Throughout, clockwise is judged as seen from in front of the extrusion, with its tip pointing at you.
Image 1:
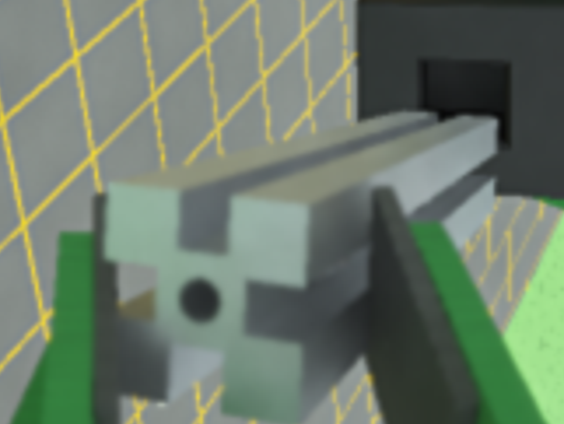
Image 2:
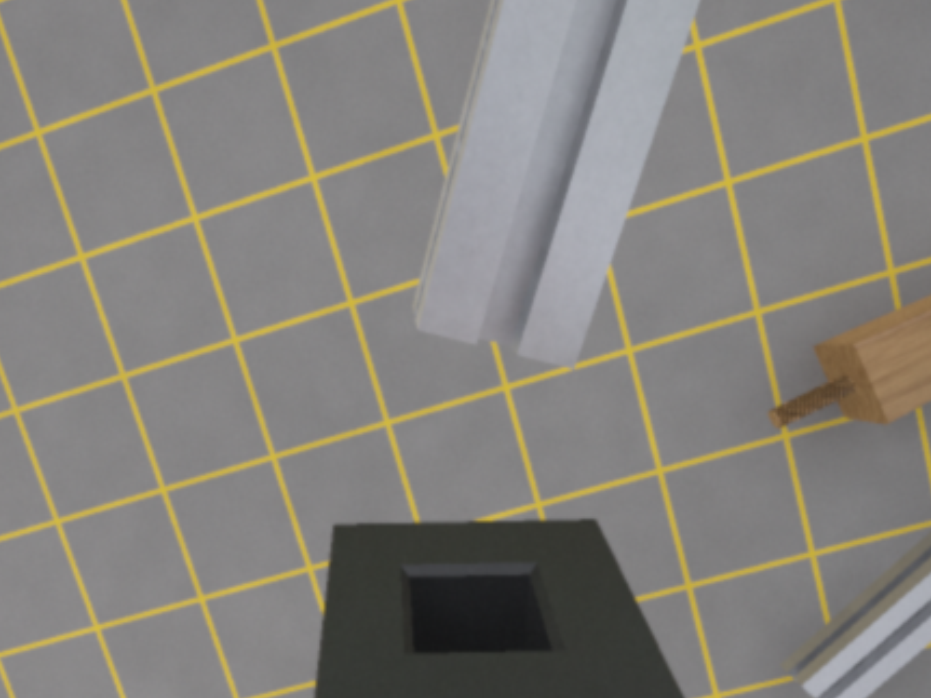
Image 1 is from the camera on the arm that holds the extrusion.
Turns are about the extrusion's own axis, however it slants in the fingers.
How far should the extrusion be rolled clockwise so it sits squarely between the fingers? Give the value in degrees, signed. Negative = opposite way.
+5
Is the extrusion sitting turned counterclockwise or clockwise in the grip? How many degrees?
5 degrees counterclockwise
